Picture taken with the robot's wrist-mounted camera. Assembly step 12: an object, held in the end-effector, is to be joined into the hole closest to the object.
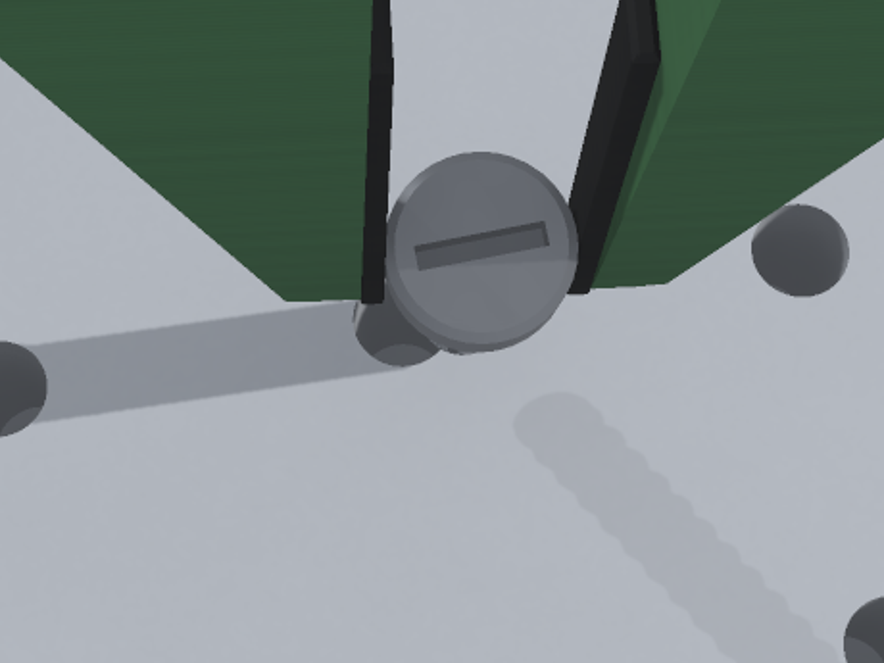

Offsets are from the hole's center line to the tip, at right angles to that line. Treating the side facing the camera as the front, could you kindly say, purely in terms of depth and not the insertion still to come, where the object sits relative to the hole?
In front of it
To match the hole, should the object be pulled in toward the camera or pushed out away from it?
Pushed out
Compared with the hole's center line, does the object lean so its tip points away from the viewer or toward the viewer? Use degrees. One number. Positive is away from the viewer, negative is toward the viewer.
+10
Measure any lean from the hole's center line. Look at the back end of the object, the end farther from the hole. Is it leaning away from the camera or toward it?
Toward it
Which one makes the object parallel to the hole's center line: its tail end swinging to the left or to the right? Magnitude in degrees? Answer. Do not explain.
left, 1°
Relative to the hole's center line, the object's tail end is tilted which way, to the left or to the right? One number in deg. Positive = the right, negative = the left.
+1
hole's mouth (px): (402, 319)
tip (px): (460, 316)
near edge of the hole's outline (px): (400, 366)
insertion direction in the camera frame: [0.00, 0.26, 0.97]
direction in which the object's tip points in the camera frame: [-0.01, 0.09, 1.00]
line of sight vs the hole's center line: 17°
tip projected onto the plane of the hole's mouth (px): (459, 332)
